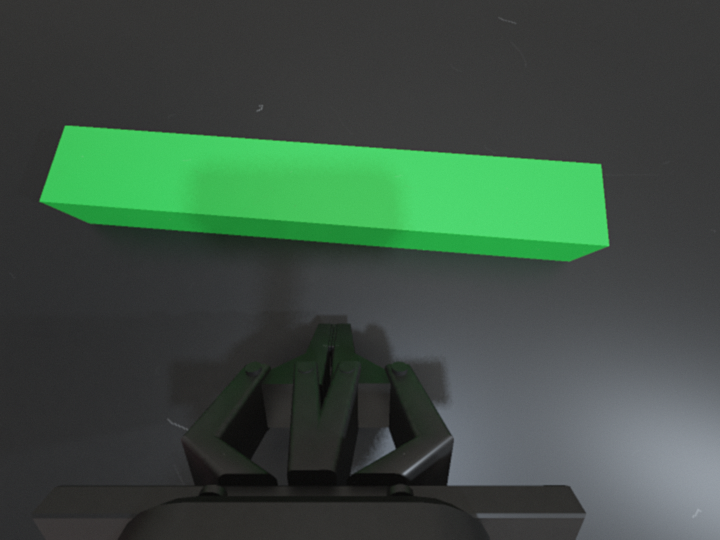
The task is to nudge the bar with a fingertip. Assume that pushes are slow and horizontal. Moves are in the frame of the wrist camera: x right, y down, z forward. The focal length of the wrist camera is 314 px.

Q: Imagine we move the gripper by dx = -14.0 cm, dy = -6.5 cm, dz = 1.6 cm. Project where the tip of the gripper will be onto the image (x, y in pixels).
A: (16, 184)

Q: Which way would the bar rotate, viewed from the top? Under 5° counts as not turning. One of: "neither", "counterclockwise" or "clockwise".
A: neither
